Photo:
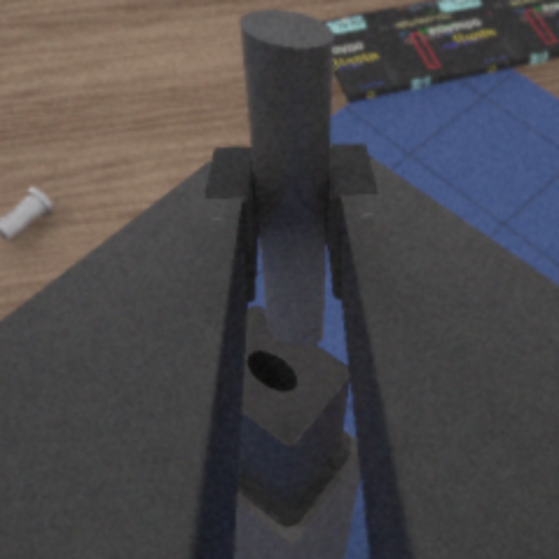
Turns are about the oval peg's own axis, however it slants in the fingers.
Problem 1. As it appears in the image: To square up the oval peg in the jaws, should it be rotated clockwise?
no
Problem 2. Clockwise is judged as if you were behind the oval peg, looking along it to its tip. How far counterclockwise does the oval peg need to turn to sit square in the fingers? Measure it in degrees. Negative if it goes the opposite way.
16.1
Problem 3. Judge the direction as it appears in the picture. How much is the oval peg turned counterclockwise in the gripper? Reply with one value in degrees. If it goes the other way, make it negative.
-16.1
